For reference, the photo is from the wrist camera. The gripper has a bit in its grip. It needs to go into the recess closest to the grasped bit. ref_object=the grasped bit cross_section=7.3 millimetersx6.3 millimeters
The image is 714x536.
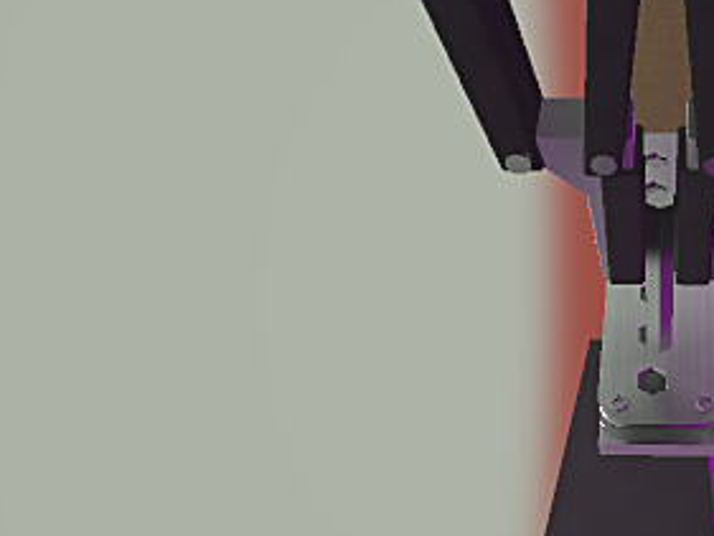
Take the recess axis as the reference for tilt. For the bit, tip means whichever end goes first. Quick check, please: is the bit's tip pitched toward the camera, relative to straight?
Yes

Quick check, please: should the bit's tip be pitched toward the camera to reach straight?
No

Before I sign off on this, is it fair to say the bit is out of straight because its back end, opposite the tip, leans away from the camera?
Yes

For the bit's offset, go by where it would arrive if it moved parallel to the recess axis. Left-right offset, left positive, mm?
-1.7 mm

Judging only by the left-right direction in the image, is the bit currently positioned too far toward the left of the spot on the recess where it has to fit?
No

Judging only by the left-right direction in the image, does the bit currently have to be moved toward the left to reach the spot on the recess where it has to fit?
Yes

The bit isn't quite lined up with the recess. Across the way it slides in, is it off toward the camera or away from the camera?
away

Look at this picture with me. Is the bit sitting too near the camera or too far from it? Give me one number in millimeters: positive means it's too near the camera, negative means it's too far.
-3.5 mm
